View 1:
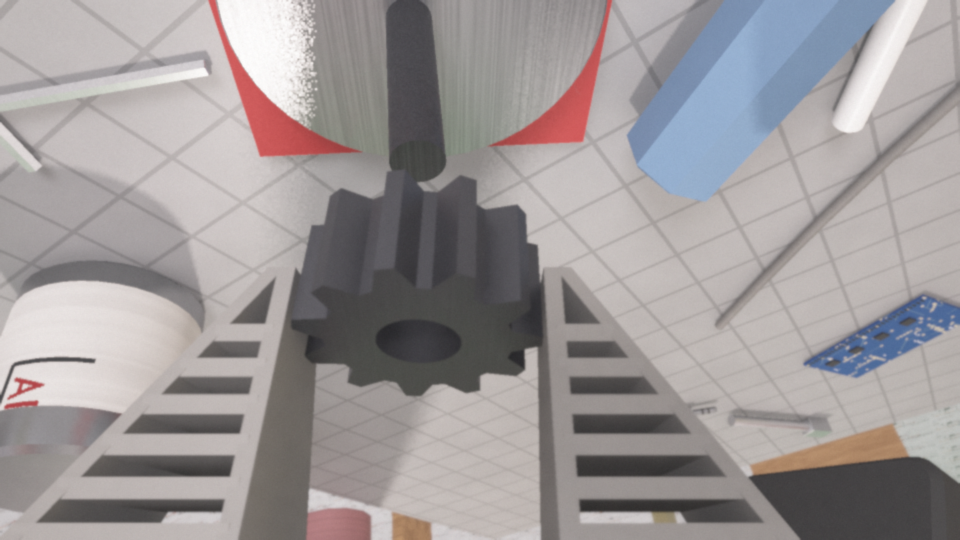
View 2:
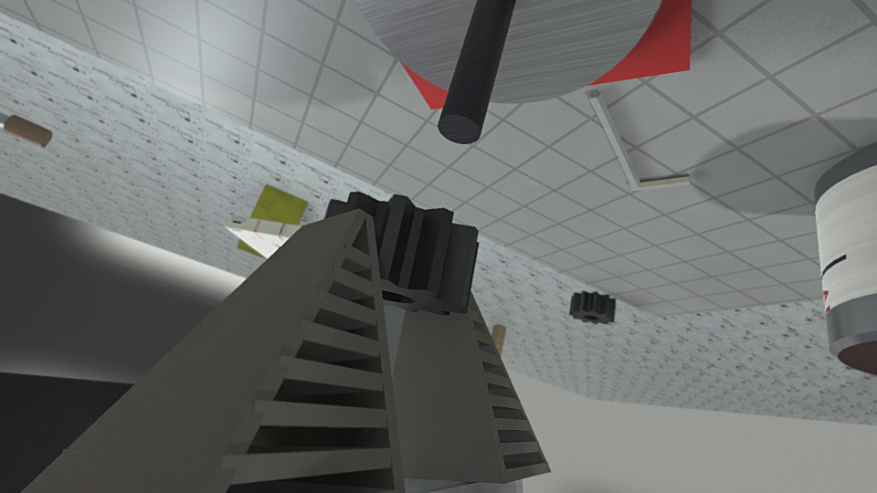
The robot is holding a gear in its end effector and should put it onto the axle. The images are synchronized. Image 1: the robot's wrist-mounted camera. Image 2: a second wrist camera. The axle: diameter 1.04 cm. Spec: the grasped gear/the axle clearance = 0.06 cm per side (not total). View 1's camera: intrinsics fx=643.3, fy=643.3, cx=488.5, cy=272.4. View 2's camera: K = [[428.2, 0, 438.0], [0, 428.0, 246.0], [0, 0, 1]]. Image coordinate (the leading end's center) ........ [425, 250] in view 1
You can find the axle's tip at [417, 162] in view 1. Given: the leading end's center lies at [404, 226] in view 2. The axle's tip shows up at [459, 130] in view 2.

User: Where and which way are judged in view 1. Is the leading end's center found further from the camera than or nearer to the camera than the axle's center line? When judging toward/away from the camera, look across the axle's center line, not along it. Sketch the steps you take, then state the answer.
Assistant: View 1: leading end at [425, 250], axle at [417, 162]
View 2: leading end at [404, 226], axle at [459, 130]
Let g be the gap along the axis, d the offset away from view 1's camera, and s the offset to the right in view 1
s ≈ 0.3 mm
In view 1 it looks 13.0 mm out along the axis: 0.69 g + 0.73 d = 13.0
In view 2 it looks 22.7 mm out along the axis: 0.79 g - 0.34 d - 0.5 s = 22.7
Solving: g = 26.0 mm, d = -6.8 mm
=> Nearer
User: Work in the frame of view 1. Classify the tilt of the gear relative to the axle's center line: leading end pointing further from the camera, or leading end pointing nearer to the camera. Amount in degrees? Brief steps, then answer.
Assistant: If it were straight, the gear would be seen about 51° from end-on
It's seen about 52° from end-on
Its tail end leans 52 - 51 = 1° further from the camera, so its leading end points nearer to the camera
=> 1 degree nearer
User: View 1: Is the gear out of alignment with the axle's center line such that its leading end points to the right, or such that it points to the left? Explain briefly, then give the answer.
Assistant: Leading end at [425, 250]
10 mm back along its center line: [421, 306]
If it were straight, that would be at [429, 305]
The difference has a component of 7.8 px to the left
At about 7.17 px/mm, that's 7.8 / 7.17 = 1.1 mm
Its tail end leans asin(1.1 / 10) = 6° that way, so its leading end points to the right
=> Right
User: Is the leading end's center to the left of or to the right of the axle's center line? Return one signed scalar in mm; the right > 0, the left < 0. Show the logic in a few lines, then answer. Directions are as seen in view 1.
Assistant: Leading end at [425, 250], axle at [417, 162]
Gap along the axis ≈ 25.9 mm
Pushed straight on, it lands at [417, 134]
Its miss has a component of 1.8 px to the right
Scale that way ≈ 5.67 px/mm
Offset = 1.8 / 5.67 = 0.3 mm
=> 0.3
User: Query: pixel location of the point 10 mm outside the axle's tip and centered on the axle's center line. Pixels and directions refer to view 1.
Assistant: [420, 202]
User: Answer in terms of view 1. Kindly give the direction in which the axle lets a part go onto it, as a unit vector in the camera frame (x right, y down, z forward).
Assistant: [-0.11, -0.80, 0.59]
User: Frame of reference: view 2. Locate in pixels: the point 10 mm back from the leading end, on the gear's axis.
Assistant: [394, 269]
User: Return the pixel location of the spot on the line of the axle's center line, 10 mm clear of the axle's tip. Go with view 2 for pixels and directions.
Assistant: [448, 165]
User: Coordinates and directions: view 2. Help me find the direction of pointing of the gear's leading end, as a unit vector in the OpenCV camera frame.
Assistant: [0.19, -0.94, 0.29]
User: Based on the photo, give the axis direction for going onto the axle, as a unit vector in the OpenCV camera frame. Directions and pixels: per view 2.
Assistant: [0.25, -0.89, 0.37]
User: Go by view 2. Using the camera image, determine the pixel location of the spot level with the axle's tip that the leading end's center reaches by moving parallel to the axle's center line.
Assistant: [434, 132]
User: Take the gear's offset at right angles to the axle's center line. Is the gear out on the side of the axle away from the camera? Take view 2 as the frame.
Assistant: Yes
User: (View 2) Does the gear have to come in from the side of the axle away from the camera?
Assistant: Yes
